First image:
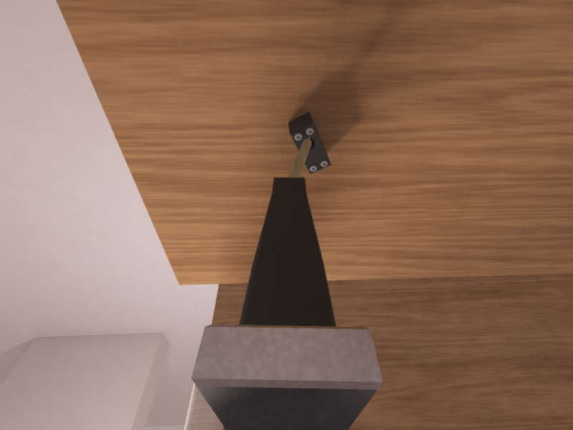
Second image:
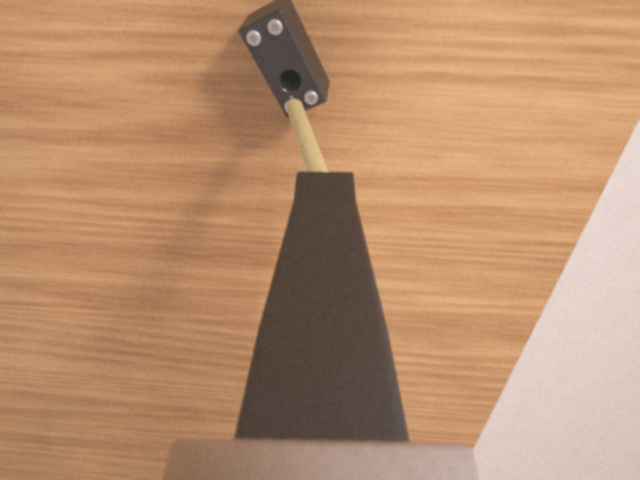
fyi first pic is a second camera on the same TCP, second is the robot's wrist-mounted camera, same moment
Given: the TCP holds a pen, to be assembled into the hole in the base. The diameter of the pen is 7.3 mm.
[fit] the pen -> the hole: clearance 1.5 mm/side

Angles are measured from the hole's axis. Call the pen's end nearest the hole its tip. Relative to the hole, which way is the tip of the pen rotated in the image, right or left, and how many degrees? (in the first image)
Right, 15 degrees
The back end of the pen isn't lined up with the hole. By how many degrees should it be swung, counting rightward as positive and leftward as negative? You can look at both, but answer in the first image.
+15°
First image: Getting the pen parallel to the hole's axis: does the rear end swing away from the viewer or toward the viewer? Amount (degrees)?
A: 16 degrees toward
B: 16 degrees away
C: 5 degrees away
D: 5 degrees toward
C
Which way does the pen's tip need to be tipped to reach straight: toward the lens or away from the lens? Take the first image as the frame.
Toward the lens, by 5°.
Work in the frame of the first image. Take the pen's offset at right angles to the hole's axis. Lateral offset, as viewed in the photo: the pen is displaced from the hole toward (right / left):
Right
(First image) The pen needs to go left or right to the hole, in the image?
Left
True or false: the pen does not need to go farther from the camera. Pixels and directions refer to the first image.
False
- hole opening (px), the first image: (308, 144)
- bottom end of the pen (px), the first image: (309, 137)
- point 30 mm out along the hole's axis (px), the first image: (313, 160)
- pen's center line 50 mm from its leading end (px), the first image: (298, 166)
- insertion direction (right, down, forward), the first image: [-0.05, -0.65, 0.76]
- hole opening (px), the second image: (290, 81)
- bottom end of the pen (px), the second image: (291, 97)
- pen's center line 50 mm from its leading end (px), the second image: (310, 150)
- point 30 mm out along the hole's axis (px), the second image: (281, 109)
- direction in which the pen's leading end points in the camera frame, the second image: [-0.19, -0.64, 0.74]
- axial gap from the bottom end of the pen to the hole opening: 2 mm
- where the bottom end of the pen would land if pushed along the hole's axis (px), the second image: (291, 95)
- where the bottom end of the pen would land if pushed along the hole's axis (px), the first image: (308, 136)
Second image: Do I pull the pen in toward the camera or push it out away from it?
Pull it in toward the camera, 6 mm.
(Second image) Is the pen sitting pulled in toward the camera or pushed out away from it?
Pushed out away from the camera, 6 mm.
